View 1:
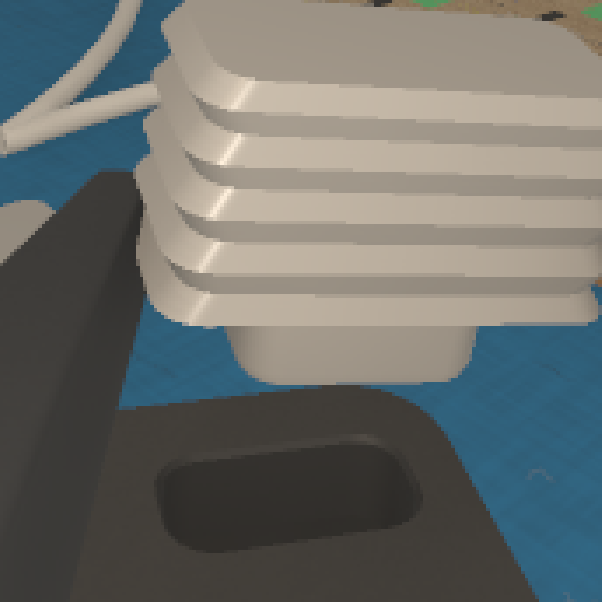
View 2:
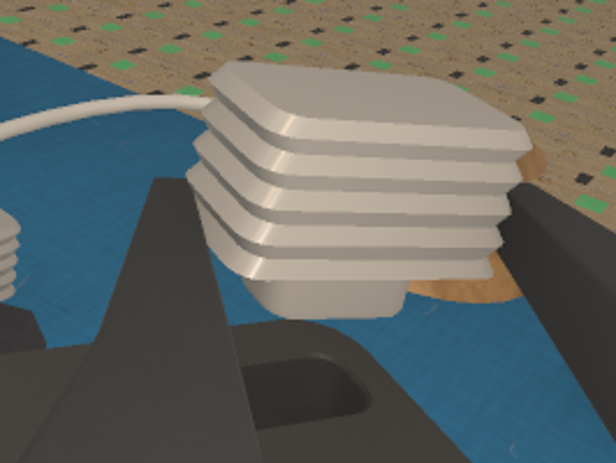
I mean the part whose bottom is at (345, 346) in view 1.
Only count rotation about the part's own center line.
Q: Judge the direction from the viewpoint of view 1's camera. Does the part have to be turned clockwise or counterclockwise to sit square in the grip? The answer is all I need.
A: Clockwise

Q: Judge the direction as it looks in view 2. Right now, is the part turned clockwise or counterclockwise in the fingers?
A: Counterclockwise

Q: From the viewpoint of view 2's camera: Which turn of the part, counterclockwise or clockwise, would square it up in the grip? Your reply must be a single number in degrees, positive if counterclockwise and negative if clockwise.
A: -20.1

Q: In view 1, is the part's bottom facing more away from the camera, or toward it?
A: Away

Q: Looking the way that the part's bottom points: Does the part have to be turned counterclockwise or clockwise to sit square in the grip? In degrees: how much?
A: 20.1° clockwise
